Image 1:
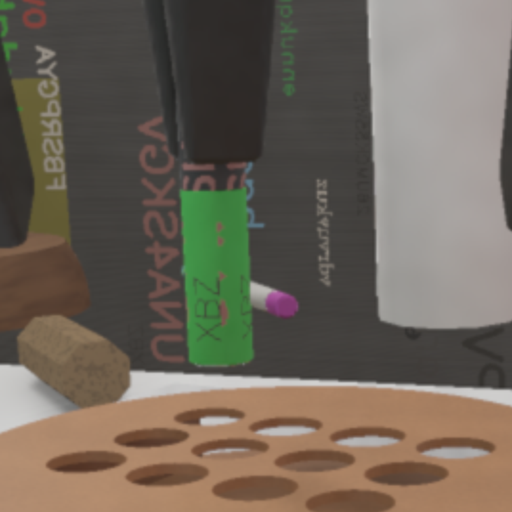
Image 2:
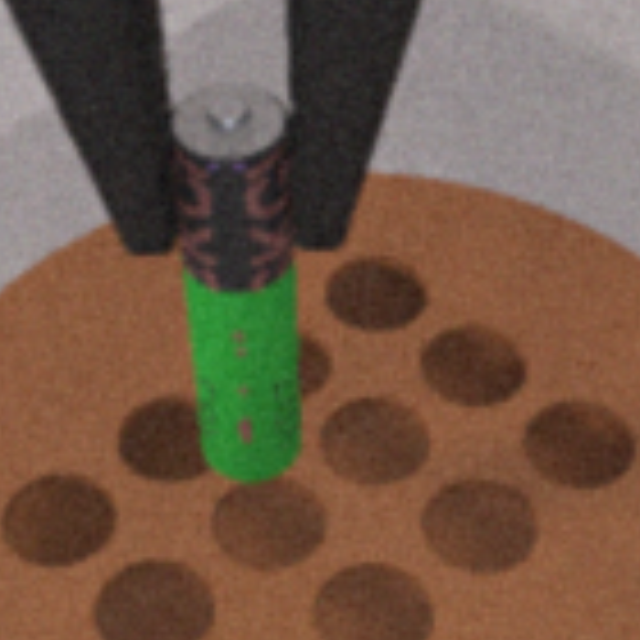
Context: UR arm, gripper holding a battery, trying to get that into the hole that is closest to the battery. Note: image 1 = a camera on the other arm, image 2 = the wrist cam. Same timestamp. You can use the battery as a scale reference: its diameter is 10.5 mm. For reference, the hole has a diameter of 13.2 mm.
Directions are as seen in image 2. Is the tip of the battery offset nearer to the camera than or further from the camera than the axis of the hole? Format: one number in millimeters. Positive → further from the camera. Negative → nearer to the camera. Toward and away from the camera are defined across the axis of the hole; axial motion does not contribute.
-0.5
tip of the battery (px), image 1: [221, 361]
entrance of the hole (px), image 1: [230, 448]
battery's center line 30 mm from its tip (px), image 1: [212, 177]
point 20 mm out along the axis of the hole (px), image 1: [224, 330]
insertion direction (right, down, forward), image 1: [0.03, 0.97, 0.23]
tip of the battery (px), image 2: [252, 444]
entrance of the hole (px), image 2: [269, 522]
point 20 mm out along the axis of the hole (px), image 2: [261, 408]
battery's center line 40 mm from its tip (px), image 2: [231, 156]
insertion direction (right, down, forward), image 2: [0.02, 0.62, 0.78]
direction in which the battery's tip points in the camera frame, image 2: [0.02, 0.63, 0.78]
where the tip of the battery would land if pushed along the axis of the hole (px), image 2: [258, 526]
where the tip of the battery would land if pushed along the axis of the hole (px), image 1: [225, 447]
